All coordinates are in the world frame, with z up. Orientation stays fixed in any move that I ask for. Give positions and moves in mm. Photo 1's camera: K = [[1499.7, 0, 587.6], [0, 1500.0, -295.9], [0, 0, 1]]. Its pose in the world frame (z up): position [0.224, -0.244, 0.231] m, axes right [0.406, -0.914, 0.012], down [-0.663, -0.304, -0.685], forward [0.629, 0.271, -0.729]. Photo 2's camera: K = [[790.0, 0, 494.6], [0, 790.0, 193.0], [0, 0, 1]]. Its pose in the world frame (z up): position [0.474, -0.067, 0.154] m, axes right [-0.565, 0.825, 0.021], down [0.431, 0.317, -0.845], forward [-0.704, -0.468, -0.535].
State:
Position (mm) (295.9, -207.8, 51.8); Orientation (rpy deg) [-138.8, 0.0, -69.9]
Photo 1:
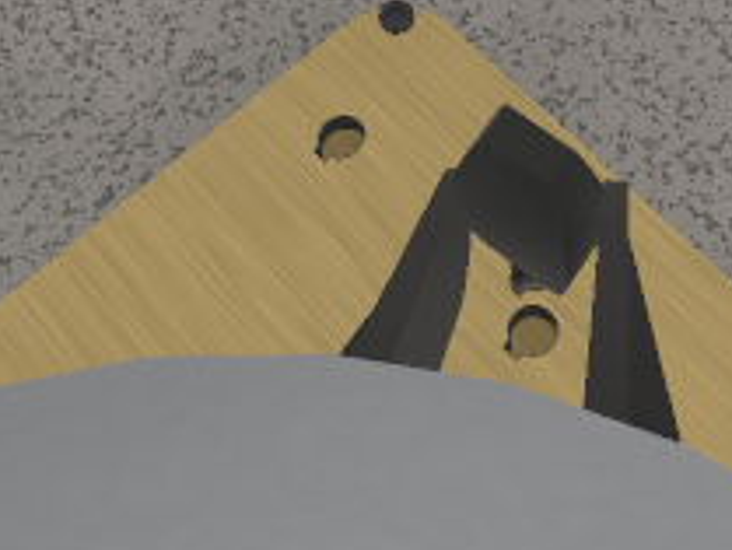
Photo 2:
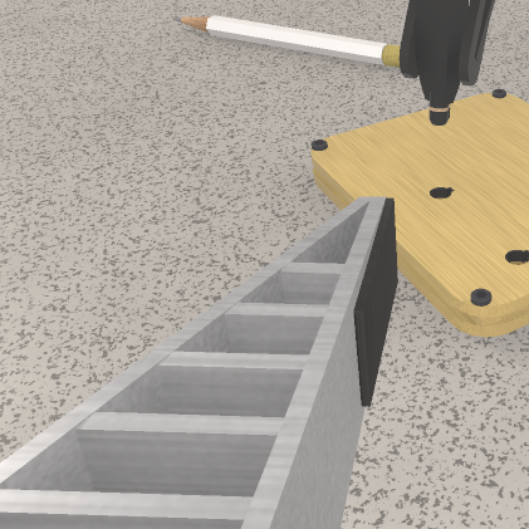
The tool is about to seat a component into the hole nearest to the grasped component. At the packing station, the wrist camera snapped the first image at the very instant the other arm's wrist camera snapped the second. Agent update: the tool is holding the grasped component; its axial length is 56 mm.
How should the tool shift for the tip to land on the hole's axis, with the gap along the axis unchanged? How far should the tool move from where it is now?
(1.2, 1.2, 0.0)
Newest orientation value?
[-138.8, 0.0, -69.9]
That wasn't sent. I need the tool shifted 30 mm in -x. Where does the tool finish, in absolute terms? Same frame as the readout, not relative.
(265.9, -207.8, 51.8)
